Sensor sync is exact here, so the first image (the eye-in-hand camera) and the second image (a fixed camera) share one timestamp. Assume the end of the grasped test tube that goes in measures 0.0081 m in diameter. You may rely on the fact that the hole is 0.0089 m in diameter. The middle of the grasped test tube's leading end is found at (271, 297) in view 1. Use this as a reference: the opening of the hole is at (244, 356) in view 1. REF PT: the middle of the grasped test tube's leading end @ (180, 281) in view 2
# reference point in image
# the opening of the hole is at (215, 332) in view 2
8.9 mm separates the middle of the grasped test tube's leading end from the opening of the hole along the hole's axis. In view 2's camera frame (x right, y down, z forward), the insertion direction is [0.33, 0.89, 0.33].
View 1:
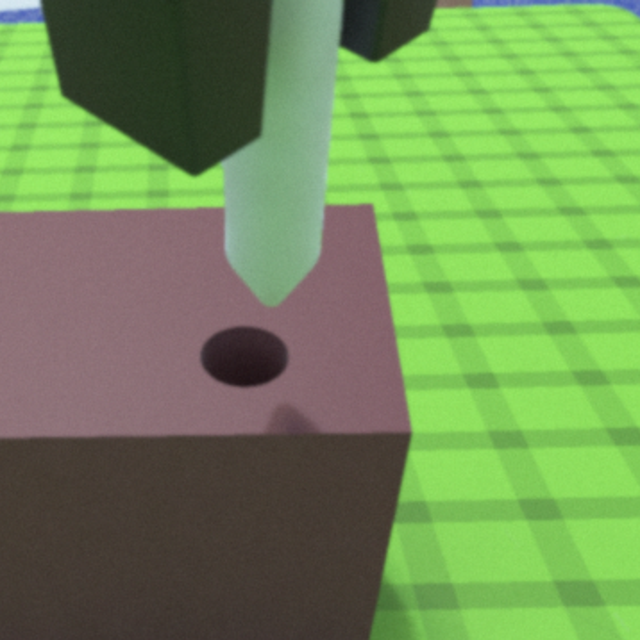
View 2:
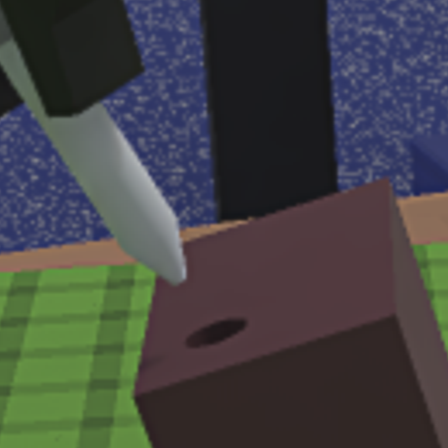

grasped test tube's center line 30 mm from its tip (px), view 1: (279, 31)
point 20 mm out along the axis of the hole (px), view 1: (249, 184)
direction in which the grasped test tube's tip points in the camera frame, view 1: [0.08, 0.43, 0.90]
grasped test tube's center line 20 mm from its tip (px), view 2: (96, 153)
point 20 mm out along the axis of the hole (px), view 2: (165, 194)
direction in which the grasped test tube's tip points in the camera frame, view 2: [0.54, 0.81, 0.25]
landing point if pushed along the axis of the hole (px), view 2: (202, 342)
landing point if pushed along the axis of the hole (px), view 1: (267, 367)
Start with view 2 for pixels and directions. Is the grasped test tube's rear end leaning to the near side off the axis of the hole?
no
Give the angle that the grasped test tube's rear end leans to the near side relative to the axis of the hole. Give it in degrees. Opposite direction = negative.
-4.0
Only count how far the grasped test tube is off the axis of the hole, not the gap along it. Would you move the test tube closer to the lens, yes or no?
No
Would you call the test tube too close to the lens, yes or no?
Yes
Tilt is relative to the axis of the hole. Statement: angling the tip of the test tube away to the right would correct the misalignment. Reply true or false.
false
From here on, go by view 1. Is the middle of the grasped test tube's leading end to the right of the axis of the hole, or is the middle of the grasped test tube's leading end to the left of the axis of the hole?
right
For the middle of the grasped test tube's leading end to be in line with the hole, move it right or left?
left
